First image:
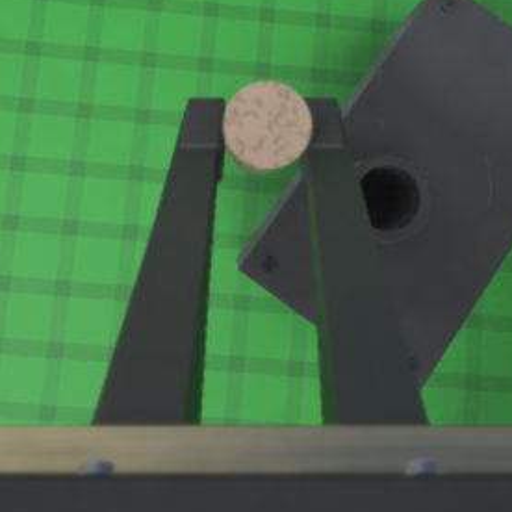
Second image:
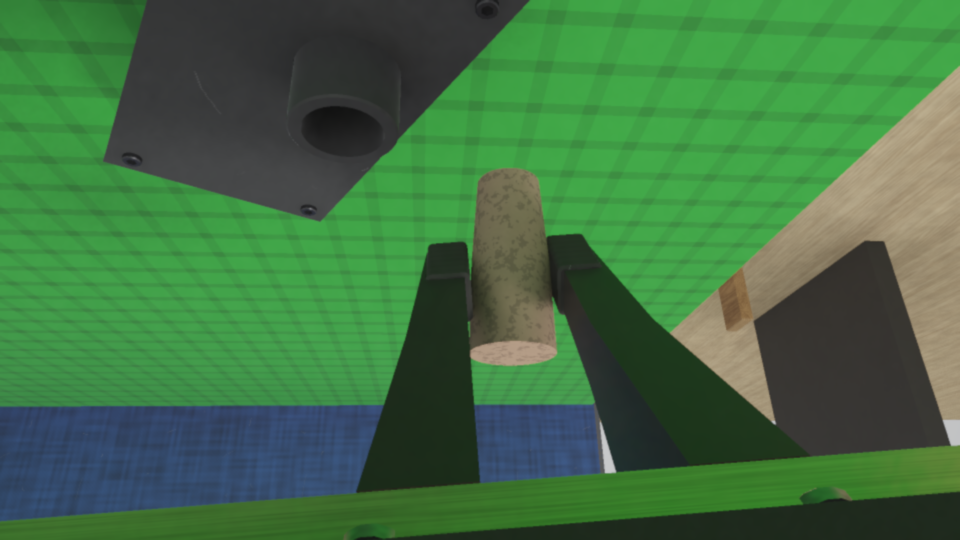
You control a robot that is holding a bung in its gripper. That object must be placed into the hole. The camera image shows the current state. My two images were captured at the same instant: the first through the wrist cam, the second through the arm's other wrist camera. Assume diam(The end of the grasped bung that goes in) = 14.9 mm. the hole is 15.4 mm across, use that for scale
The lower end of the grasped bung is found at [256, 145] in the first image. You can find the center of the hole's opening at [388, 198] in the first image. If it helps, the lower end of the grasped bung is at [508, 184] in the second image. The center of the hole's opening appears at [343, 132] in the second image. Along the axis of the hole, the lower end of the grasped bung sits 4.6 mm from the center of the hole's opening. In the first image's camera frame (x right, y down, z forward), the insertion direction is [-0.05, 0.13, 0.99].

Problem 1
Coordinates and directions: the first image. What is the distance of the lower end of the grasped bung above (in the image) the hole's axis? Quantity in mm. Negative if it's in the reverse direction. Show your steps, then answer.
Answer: Tip at [256, 145], hole at [388, 198]
Gap along the axis ≈ 4.6 mm
Pushed straight in, it lands at [255, 147]
Its miss has a component of 50.4 px toward the top of the picture
Scale that way ≈ 4.26 px/mm
Offset = 50.4 / 4.26 = 11.8 mm
So: 11.8

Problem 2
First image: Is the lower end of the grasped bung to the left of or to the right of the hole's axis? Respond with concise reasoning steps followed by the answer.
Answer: Tip at [256, 145], hole at [388, 198]
Gap along the axis ≈ 4.6 mm
Pushed straight in, it lands at [255, 147]
Its miss has a component of 132.1 px to the left
Scale that way ≈ 4.23 px/mm
Offset = 132.1 / 4.23 = 31.2 mm
So: left

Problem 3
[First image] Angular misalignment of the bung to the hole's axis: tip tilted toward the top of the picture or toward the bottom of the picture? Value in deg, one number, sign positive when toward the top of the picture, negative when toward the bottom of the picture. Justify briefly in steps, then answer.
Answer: Tip at [256, 145]
30 mm back along its center line: [265, 128]
If it were straight, that would be at [262, 131]
The difference has a component of 3.4 px toward the top of the picture
At about 5.35 px/mm, that's 3.4 / 5.35 = 0.6 mm
Its back end leans asin(0.6 / 30) = 1° that way, so its tip points toward the bottom of the picture
So: -1

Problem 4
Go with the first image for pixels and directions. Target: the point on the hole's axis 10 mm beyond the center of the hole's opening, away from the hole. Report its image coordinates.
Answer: [398, 197]

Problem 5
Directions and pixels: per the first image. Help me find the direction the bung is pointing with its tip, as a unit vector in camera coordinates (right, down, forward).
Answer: [-0.07, 0.15, 0.99]

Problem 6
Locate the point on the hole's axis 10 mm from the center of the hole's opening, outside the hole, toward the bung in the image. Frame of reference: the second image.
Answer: [339, 178]

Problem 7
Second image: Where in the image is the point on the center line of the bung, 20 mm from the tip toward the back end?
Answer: [510, 275]

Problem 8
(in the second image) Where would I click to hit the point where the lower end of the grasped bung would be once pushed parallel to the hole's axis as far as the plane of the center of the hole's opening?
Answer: [507, 165]
